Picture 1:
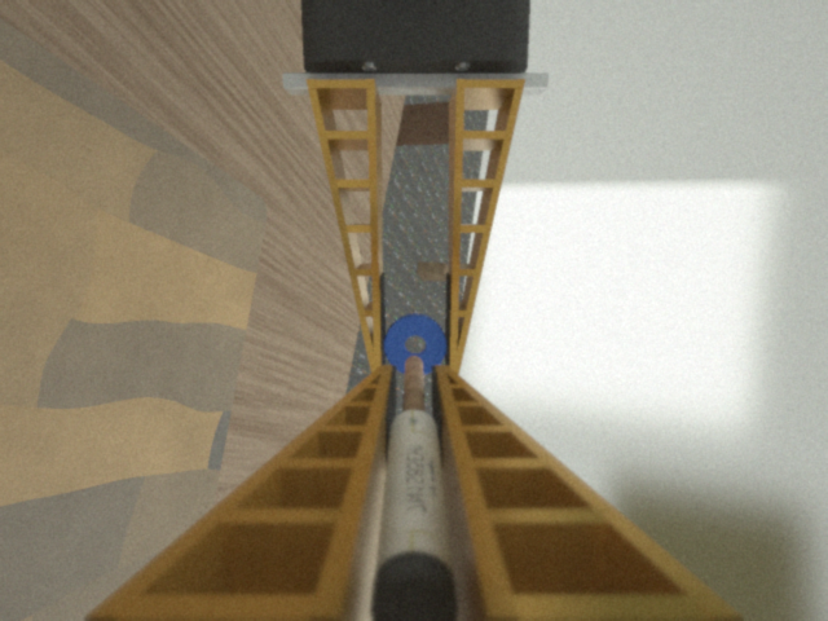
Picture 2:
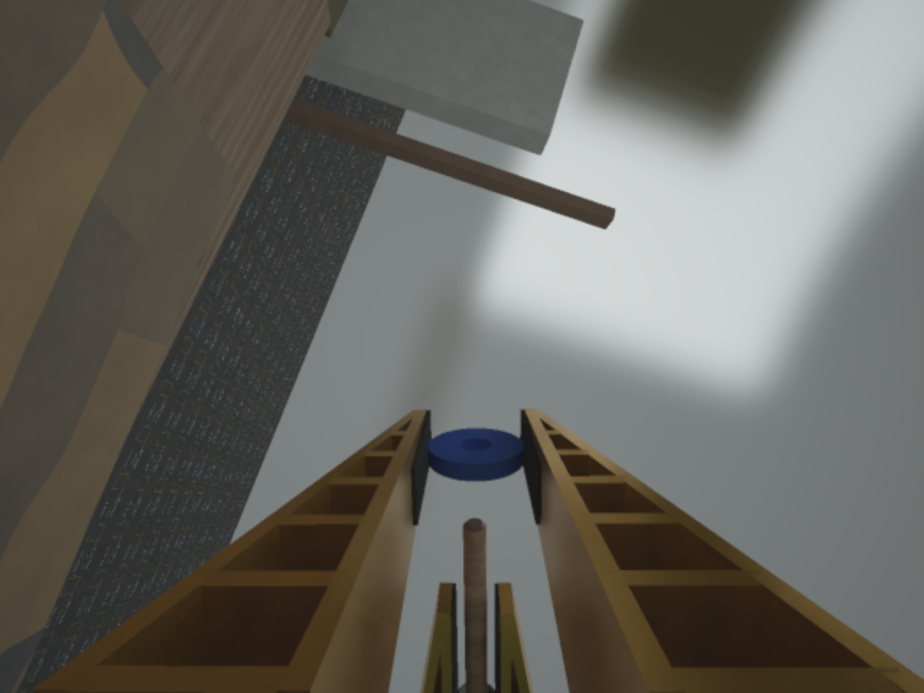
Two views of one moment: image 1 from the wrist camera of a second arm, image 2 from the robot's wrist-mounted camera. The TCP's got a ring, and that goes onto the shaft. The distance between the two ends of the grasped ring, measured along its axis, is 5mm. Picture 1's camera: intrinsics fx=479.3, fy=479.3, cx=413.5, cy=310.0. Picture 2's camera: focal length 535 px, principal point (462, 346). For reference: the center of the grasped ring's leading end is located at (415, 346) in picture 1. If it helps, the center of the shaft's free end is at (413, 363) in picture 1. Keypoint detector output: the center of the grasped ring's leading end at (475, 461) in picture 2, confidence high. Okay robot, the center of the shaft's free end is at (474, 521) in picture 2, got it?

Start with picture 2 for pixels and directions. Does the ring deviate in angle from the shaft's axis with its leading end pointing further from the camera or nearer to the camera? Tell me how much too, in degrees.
0.0°

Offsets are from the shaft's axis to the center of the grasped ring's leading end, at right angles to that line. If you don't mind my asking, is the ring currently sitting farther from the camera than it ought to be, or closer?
closer
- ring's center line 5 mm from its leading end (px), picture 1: (415, 343)
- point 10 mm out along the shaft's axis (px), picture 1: (413, 355)
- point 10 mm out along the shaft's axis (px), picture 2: (474, 490)
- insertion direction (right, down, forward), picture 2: [0.02, 0.98, 0.19]
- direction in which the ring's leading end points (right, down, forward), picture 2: [0.02, 0.98, 0.19]
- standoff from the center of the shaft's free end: 0.020 m
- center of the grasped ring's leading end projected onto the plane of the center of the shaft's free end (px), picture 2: (476, 524)
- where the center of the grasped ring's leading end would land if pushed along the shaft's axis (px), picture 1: (415, 359)

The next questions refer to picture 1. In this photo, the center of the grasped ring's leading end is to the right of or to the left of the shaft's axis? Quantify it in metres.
0.001 m right
